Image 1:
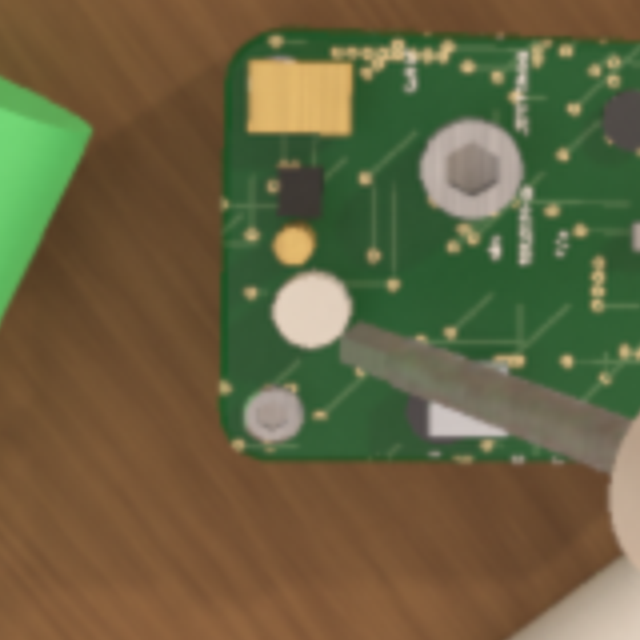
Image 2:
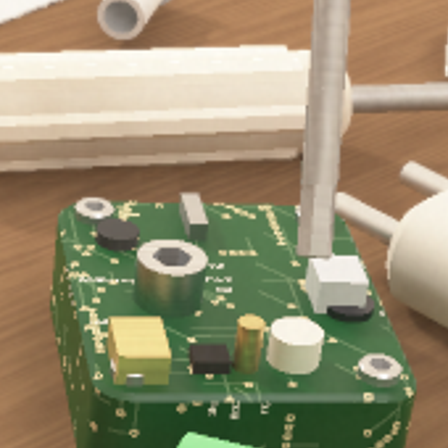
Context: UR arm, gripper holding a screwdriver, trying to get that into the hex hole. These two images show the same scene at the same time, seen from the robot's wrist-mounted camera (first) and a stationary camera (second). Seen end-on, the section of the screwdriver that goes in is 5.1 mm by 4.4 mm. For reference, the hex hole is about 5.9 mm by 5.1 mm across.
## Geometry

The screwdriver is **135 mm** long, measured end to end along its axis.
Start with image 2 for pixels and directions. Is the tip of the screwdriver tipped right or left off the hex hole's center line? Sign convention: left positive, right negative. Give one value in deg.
-4
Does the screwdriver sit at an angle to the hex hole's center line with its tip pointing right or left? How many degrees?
4° right
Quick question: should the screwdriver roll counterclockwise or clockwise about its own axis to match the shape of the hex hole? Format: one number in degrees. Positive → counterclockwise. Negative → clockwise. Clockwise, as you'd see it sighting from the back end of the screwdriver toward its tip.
-3
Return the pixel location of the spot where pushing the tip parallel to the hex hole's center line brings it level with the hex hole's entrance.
x=307, y=297
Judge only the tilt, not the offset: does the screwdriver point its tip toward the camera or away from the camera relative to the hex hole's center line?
toward
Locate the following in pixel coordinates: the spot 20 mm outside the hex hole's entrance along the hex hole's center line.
x=187, y=130
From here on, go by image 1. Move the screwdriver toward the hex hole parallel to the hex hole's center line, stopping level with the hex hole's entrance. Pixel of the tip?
x=360, y=335
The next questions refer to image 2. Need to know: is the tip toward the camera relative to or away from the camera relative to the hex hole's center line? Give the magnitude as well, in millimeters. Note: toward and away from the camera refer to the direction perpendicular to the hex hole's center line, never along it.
6.1 mm toward
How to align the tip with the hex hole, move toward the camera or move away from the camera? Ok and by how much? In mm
6.1 mm away
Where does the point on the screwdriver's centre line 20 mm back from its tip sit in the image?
x=324, y=112
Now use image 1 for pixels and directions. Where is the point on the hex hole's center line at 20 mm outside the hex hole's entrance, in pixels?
x=476, y=187
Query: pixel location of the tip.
x=359, y=345
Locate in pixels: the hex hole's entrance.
x=472, y=169
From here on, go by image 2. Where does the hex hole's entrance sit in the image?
x=172, y=256
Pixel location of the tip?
x=313, y=258
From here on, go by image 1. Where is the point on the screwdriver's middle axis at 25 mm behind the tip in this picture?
x=485, y=394
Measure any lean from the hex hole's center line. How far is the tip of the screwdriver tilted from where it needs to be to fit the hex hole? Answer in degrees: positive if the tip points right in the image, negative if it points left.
-28°
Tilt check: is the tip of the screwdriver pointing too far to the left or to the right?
left
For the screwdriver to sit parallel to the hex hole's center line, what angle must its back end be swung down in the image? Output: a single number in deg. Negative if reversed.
-4
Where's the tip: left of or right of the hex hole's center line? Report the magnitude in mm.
11.6 mm left
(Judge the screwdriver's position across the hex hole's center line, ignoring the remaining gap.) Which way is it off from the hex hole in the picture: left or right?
Left
